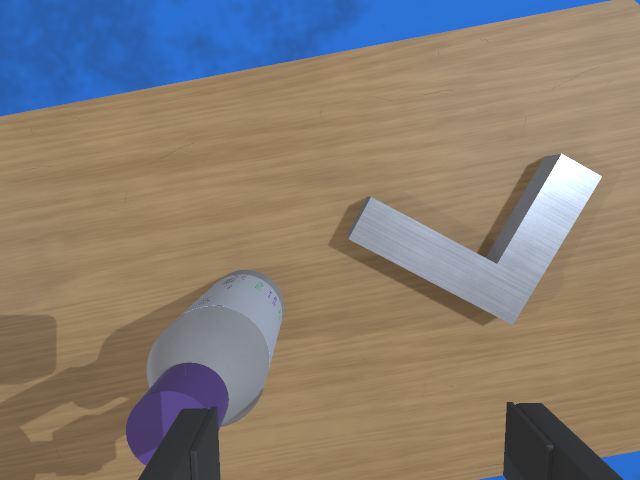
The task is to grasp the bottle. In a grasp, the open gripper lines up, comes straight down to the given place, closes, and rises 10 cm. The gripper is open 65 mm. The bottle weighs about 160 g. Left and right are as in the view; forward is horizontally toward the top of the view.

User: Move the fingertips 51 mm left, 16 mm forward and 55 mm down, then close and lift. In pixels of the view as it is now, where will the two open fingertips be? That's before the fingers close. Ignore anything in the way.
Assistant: (113, 306) and (293, 304)

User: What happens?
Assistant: The fingers miss it, and close on air.

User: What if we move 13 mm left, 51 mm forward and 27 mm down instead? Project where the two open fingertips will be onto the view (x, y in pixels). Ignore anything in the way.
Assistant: (191, 210) and (423, 208)
